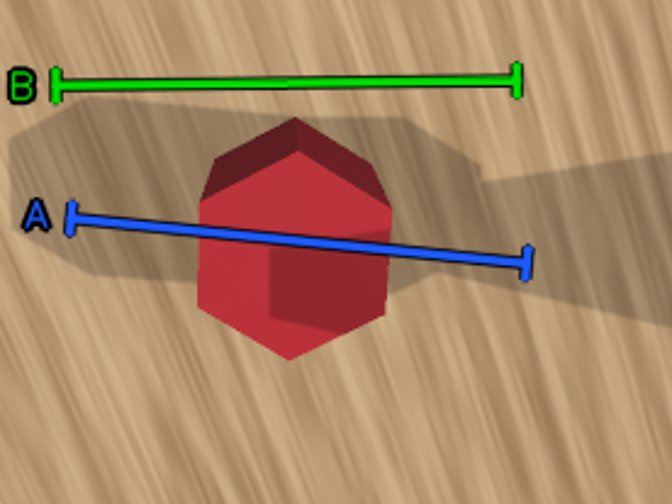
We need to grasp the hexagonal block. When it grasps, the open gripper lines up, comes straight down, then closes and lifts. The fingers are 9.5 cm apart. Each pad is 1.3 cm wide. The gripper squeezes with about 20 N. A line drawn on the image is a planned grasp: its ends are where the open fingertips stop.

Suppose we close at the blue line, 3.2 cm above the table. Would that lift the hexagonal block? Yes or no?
Yes
